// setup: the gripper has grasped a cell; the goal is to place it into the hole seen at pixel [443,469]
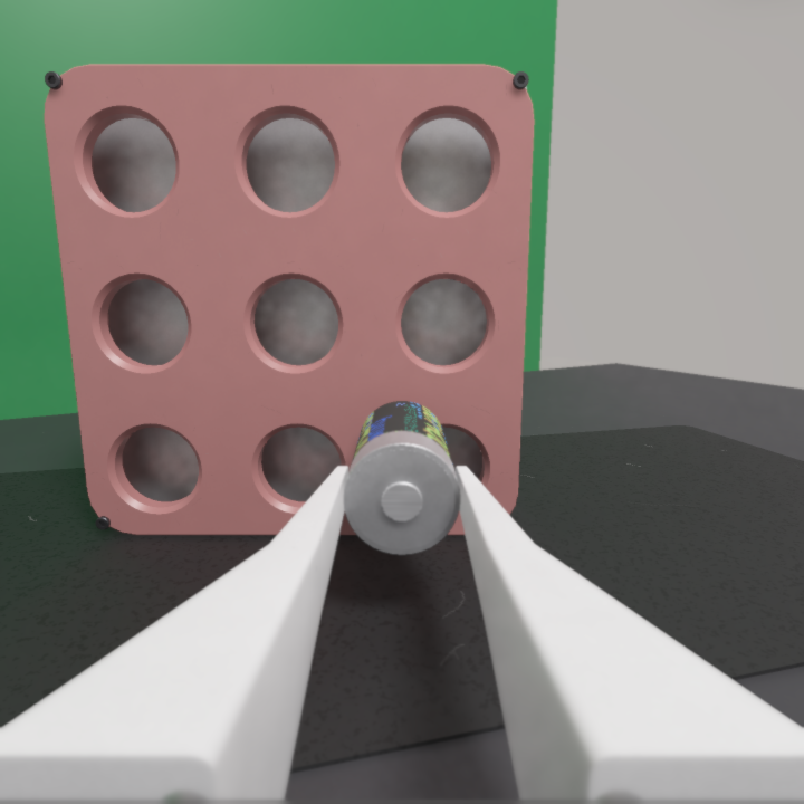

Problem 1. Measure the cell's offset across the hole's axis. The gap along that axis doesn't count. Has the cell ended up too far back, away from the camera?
No

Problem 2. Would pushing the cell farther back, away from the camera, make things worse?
No

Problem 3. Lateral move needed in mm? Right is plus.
14.6 mm

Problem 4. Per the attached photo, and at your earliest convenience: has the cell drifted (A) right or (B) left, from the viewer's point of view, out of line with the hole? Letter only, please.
B
